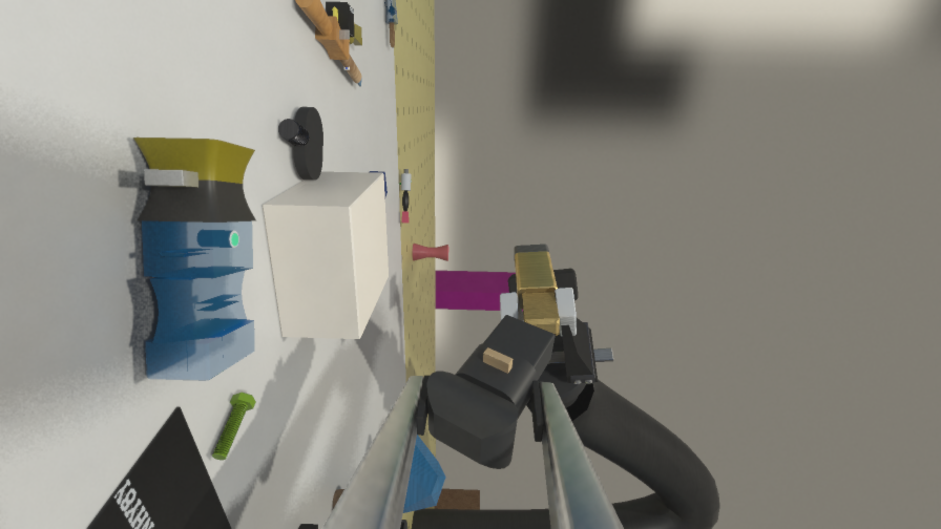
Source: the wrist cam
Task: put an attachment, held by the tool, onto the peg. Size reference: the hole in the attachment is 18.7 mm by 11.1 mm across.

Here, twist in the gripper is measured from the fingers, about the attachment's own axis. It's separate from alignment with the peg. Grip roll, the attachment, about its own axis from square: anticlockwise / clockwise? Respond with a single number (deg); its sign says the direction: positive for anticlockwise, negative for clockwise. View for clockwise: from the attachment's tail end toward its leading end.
-1
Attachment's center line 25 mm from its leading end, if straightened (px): (532, 378)

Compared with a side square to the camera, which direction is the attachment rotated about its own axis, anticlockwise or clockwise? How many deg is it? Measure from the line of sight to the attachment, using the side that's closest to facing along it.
Anticlockwise, 19°

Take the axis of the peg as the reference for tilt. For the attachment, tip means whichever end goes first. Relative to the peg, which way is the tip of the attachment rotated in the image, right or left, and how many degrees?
Right, 28 degrees

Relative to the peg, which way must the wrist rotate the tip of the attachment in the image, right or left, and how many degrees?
Left, 28 degrees
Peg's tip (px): (542, 329)

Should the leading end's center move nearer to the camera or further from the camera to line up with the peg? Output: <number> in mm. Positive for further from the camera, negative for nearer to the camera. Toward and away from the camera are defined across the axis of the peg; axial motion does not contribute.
25.2
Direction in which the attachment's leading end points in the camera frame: [0.52, -0.47, 0.72]
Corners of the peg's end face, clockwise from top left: (525, 322), (559, 321), (559, 335), (526, 337)
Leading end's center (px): (528, 336)

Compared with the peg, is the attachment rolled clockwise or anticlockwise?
Clockwise

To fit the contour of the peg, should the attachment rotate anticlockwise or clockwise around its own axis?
Anticlockwise
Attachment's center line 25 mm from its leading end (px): (501, 375)
